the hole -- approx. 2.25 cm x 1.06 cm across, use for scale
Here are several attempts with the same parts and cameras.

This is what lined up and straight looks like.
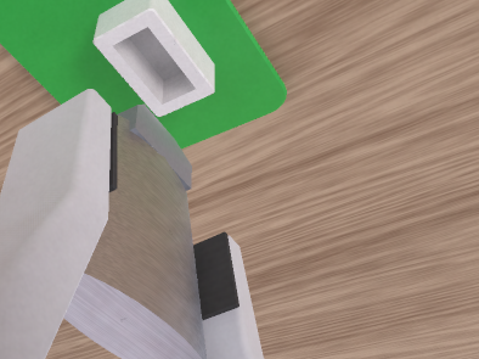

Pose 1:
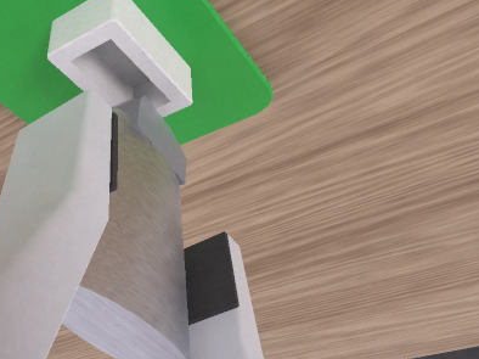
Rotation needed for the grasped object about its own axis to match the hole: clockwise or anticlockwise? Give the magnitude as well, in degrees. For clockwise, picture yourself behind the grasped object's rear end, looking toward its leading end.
Anticlockwise, 6°

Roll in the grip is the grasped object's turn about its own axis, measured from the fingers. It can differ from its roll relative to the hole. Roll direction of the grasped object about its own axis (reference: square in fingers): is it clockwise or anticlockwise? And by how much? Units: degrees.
Clockwise, 6°

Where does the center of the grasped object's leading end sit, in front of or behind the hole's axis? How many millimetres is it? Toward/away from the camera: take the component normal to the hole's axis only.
Behind, 8.0 mm

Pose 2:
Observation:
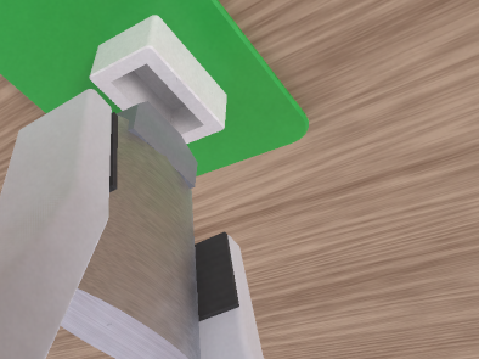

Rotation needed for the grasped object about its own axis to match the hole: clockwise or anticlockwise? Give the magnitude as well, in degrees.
0°

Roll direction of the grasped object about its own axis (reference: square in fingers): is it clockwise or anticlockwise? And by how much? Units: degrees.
Anticlockwise, 3°

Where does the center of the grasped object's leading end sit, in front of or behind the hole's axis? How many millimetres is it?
0.0 mm

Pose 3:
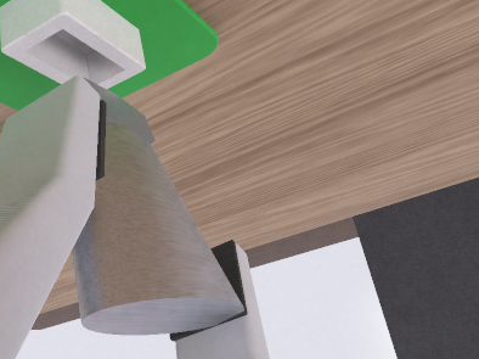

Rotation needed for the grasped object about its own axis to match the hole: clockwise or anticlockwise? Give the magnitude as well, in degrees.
Clockwise, 2°

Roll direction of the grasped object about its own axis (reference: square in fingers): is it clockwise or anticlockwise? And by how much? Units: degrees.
Anticlockwise, 7°

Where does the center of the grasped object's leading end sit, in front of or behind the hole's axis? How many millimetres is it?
In front, 1.0 mm

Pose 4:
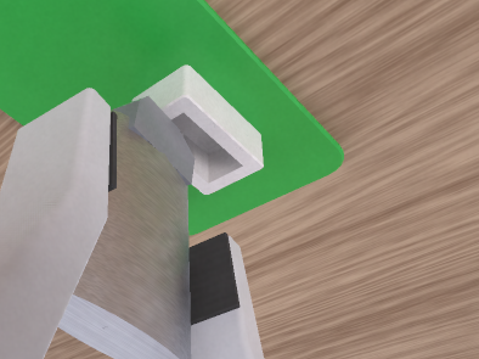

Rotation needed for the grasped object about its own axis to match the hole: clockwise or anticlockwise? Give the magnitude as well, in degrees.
Anticlockwise, 8°

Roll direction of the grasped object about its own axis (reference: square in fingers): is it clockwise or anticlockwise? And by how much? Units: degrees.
0°

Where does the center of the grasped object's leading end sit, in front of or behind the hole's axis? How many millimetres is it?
In front, 11.1 mm

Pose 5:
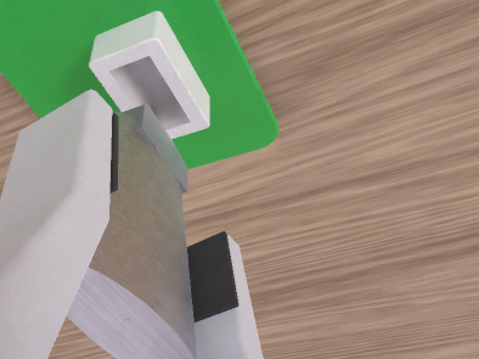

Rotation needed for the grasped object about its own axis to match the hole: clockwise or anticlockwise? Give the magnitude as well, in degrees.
0°

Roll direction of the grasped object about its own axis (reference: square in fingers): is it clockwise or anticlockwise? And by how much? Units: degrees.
Clockwise, 7°

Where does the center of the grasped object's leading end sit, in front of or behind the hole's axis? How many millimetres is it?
In front, 0.2 mm

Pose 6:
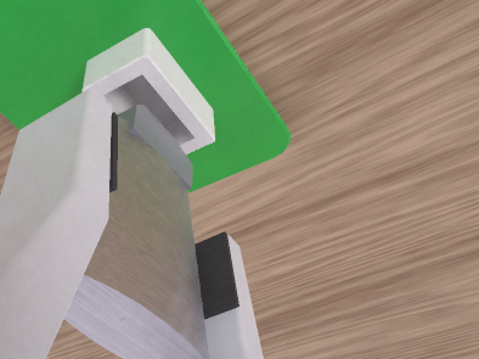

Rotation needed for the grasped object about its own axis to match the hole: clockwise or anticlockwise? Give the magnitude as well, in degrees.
Clockwise, 1°

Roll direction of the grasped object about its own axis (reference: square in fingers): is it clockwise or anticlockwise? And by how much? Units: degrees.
Anticlockwise, 1°

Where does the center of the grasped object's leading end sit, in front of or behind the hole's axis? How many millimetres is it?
Behind, 0.3 mm

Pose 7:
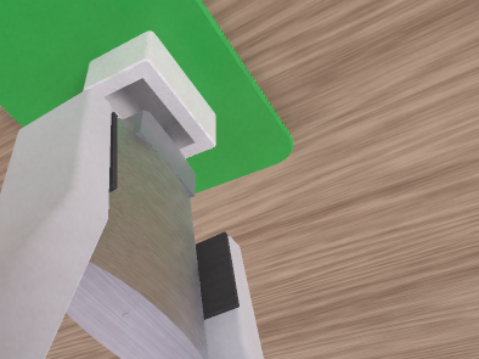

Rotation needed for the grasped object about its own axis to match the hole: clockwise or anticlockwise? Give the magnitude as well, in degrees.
0°

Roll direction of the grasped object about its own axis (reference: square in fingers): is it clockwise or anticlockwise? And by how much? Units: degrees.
0°

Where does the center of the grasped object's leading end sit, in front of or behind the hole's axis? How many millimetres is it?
Behind, 2.4 mm
